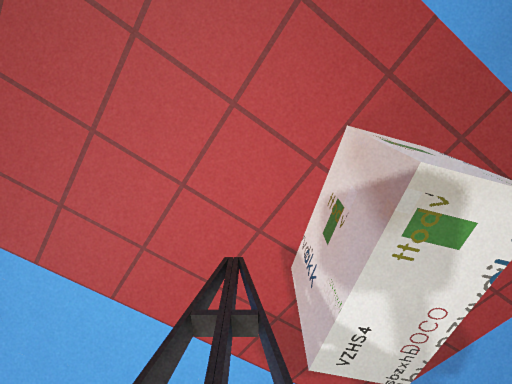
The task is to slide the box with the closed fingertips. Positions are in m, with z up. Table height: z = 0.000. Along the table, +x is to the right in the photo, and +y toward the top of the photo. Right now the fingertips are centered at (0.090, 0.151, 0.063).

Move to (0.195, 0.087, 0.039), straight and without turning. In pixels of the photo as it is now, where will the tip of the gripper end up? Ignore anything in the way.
(428, 328)

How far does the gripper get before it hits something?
About 0.040 m

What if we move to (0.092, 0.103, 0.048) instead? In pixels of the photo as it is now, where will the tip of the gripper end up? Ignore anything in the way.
(244, 320)

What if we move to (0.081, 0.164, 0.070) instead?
(203, 245)

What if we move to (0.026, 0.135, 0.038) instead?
(111, 254)

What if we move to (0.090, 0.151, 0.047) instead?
(237, 239)

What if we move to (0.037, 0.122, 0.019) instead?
(153, 252)

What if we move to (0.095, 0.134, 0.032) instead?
(250, 250)

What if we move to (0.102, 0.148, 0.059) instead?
(266, 261)

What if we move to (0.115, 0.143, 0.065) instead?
(299, 283)
